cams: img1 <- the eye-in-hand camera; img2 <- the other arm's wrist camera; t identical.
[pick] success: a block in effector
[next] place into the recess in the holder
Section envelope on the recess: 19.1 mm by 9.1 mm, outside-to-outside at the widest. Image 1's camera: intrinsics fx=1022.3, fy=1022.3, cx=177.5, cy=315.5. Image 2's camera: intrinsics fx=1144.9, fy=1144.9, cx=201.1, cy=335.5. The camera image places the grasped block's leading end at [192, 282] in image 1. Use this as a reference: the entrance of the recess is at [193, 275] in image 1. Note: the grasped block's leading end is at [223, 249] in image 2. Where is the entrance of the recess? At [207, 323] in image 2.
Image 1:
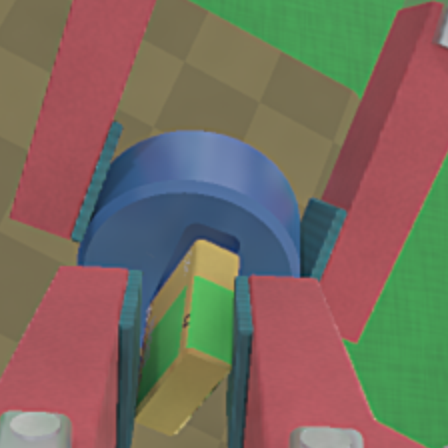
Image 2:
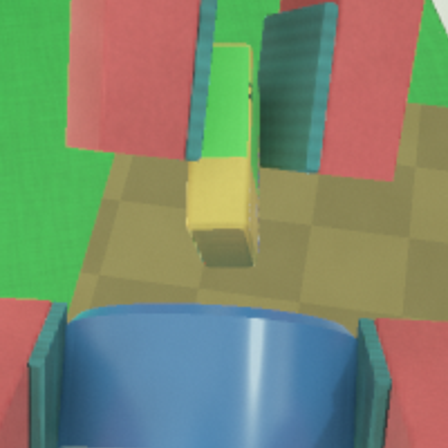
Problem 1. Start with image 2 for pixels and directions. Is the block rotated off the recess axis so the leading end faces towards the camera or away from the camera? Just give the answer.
Towards

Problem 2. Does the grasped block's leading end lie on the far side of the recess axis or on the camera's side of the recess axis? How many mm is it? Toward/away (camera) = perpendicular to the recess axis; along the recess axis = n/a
4.7 mm to the camera's side

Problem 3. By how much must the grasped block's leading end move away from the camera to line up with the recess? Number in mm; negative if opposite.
4.7

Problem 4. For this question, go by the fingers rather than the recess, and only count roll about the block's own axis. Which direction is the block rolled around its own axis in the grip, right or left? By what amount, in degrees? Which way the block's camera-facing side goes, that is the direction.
26 degrees left

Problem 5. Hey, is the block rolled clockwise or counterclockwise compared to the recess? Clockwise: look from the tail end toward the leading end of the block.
Clockwise
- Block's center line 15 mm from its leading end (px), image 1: [183, 356]
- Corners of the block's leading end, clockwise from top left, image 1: [200, 239], [237, 256], [184, 323], [150, 308]
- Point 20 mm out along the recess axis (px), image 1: [183, 360]
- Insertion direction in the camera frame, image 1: [0.08, -0.63, 0.77]
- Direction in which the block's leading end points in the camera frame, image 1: [0.09, -0.69, 0.71]
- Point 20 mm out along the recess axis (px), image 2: [216, 163]
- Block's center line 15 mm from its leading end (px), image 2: [226, 129]
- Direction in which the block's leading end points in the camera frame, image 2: [-0.03, 0.98, -0.21]
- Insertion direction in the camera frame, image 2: [-0.05, 0.99, -0.13]
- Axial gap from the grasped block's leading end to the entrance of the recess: 8.3 mm
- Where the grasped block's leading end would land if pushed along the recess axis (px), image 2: [220, 318]
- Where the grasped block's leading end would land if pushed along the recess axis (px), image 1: [196, 250]
